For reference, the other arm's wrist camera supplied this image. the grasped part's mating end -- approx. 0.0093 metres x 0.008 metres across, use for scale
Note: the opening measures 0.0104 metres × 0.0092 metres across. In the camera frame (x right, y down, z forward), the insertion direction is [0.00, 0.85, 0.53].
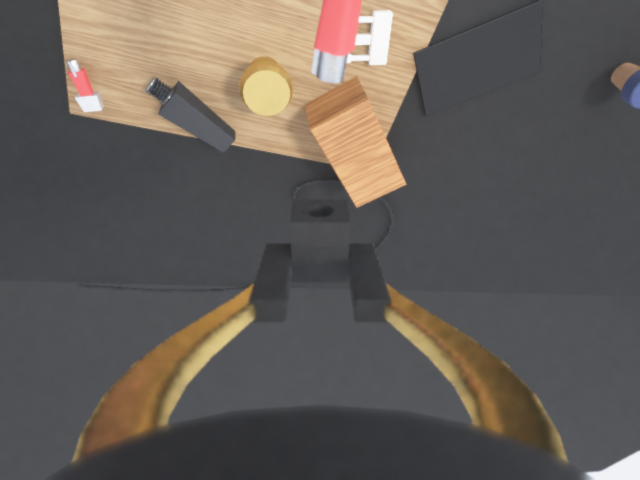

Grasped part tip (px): (329, 77)
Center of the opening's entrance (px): (320, 210)
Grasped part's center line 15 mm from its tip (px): (339, 20)
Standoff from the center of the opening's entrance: 40.7 mm
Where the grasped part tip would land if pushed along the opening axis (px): (327, 205)
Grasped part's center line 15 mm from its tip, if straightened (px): (329, 18)
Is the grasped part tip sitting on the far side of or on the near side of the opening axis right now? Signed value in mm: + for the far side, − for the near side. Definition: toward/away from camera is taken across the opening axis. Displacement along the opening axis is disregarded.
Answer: 4.1
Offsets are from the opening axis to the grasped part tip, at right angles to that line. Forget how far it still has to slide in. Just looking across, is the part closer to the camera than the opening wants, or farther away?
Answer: farther away
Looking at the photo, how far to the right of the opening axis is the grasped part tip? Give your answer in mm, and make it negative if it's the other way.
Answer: 2.6
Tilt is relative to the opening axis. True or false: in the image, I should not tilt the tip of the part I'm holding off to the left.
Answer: True
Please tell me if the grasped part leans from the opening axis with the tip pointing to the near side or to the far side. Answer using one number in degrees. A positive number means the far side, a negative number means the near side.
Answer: 10
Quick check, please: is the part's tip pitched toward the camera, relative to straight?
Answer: No
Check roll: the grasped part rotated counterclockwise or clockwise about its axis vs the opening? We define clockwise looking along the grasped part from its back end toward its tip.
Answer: Clockwise
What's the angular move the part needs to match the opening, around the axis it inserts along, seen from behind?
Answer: 25 degrees counterclockwise
